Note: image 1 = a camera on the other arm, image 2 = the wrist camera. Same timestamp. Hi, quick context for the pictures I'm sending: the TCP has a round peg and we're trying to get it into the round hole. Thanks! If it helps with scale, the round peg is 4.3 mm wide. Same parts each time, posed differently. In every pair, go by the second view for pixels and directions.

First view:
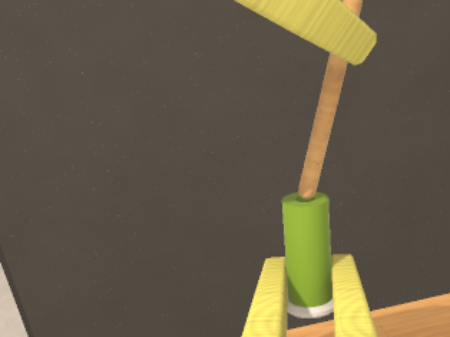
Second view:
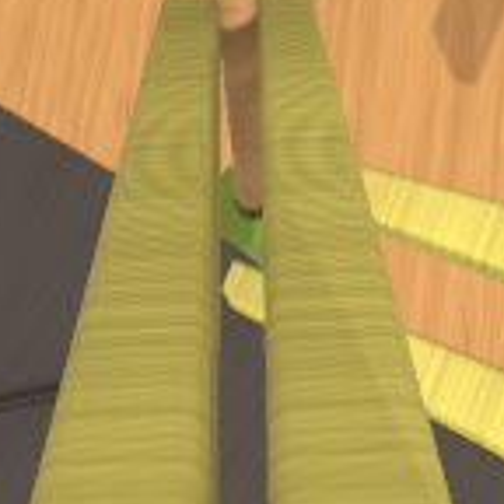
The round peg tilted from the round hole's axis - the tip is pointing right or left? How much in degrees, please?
left, 14 degrees

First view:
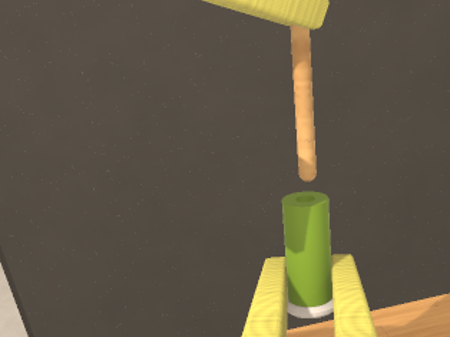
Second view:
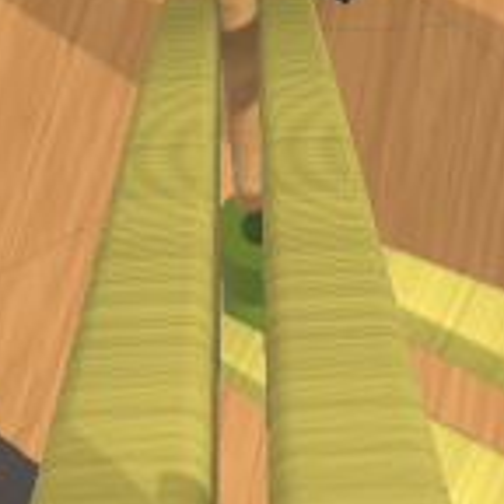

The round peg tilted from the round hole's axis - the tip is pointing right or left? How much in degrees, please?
0 degrees

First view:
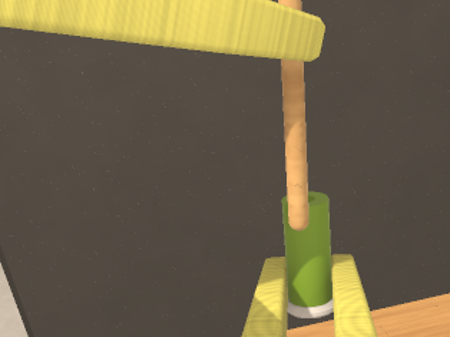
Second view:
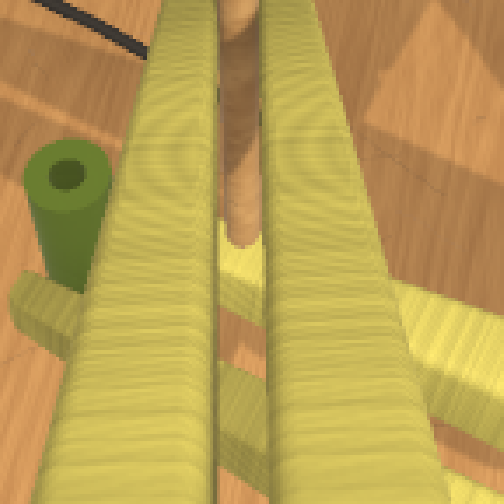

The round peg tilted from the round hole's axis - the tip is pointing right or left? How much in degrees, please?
left, 3 degrees

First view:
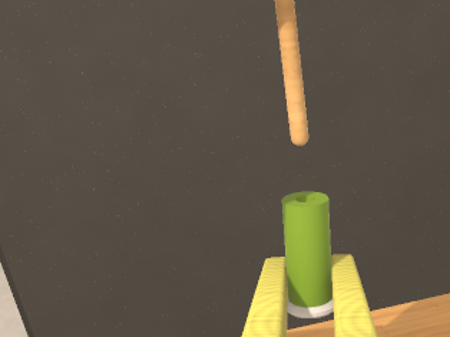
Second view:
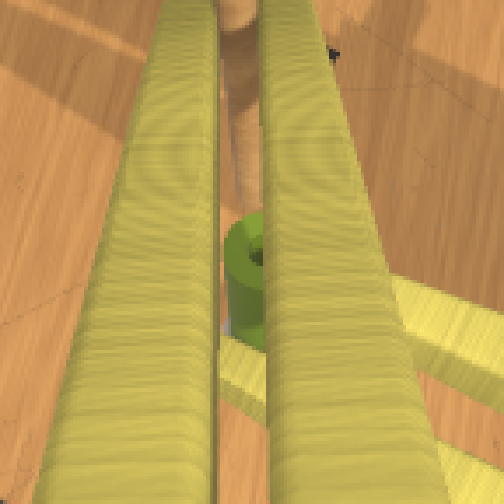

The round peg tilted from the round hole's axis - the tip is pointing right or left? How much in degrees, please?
right, 1 degree

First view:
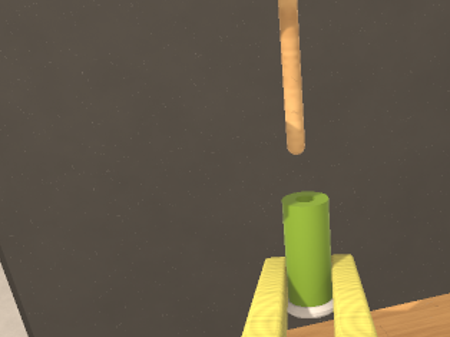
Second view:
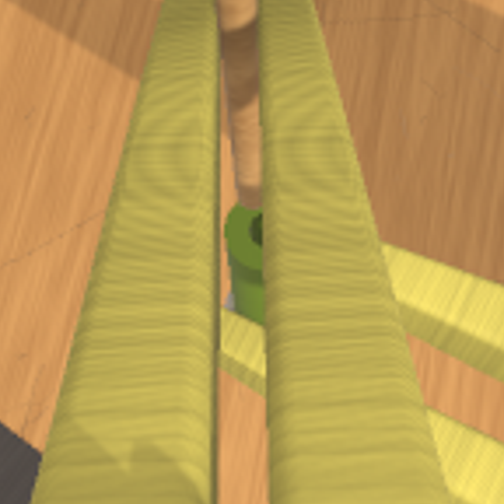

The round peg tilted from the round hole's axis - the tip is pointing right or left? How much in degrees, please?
0 degrees
